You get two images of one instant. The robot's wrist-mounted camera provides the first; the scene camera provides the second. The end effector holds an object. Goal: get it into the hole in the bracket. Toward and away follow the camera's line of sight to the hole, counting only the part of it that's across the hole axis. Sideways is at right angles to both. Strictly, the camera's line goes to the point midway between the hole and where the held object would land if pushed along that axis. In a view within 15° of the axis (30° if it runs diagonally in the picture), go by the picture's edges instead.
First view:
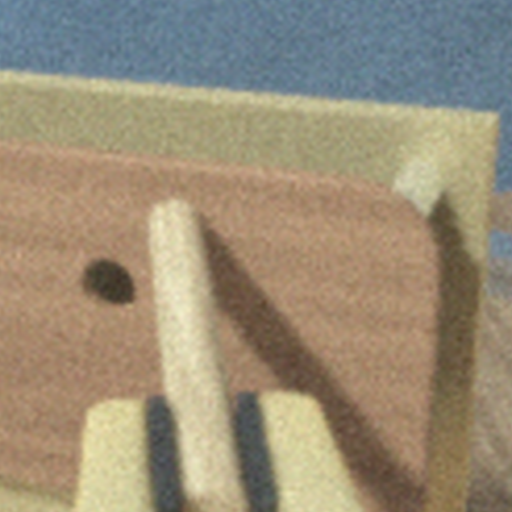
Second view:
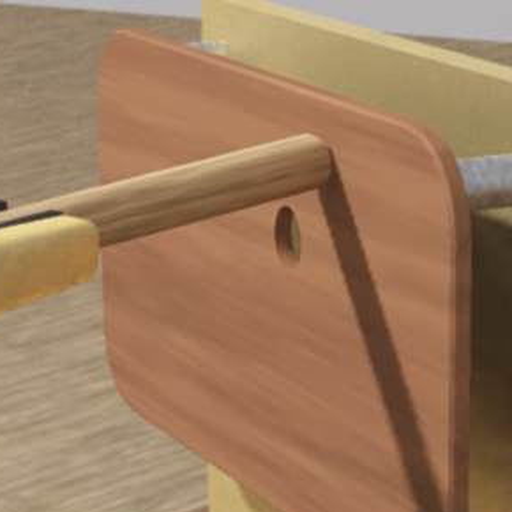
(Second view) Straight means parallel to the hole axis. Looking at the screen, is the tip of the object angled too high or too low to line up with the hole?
Too high
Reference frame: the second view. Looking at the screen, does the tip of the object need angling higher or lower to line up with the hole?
Lower
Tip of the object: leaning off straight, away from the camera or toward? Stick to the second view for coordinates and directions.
Away
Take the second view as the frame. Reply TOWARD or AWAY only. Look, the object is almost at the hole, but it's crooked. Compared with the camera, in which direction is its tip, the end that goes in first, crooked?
AWAY
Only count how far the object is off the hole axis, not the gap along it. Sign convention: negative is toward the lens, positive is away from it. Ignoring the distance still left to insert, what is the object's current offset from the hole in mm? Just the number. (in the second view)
-10.9
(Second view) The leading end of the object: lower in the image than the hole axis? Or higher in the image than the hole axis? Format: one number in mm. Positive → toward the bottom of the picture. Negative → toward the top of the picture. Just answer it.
-7.7
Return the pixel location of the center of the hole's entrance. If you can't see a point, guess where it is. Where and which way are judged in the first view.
[108, 286]
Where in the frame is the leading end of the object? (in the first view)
[174, 222]
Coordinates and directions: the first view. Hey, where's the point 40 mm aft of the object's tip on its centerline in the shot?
[202, 426]
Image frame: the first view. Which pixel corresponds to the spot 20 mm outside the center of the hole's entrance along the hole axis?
[31, 368]
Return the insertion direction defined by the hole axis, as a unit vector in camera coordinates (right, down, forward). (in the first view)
[0.42, -0.47, 0.77]
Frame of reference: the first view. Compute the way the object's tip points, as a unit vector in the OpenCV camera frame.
[0.00, -0.52, 0.85]
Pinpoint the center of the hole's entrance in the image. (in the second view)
[287, 238]
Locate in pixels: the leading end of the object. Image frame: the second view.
[311, 161]
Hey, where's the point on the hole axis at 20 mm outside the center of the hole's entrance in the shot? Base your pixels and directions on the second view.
[107, 257]
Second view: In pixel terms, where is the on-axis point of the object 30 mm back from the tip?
[101, 217]
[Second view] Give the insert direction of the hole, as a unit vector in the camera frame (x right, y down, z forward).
[0.97, -0.11, 0.21]
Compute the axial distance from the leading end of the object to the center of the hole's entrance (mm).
1.2 mm
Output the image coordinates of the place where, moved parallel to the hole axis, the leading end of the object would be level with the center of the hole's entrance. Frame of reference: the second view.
[322, 160]
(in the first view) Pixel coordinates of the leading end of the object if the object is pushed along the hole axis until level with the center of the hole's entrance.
[178, 218]
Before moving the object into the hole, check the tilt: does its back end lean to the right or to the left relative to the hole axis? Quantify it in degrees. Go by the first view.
Right, 20°
